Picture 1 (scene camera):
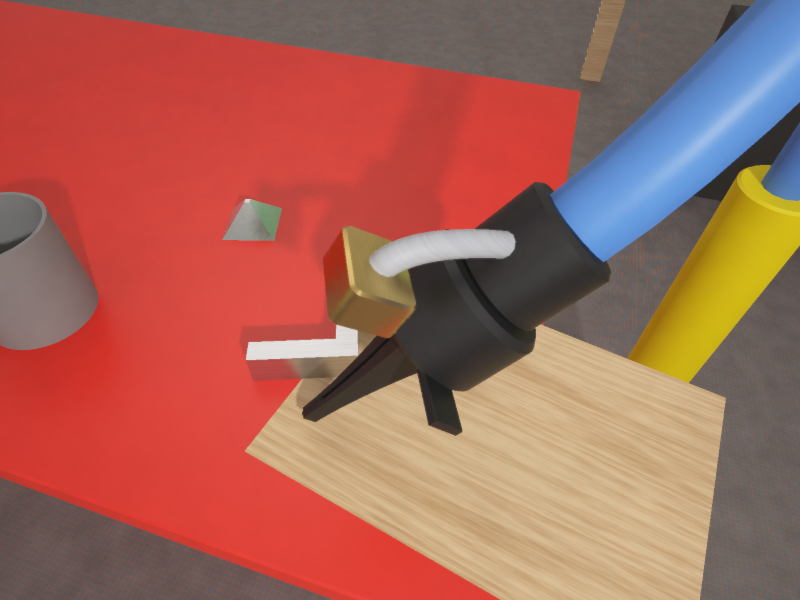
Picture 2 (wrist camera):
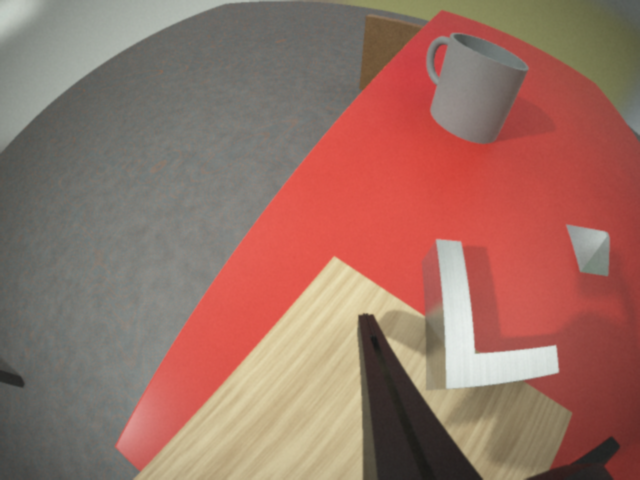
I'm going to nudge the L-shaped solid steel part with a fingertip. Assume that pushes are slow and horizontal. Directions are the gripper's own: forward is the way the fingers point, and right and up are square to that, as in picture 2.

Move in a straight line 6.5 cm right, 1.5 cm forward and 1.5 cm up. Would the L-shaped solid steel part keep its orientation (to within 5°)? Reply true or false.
false

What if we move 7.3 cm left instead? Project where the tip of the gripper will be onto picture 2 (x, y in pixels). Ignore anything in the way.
[230, 319]

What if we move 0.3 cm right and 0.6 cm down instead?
[369, 330]
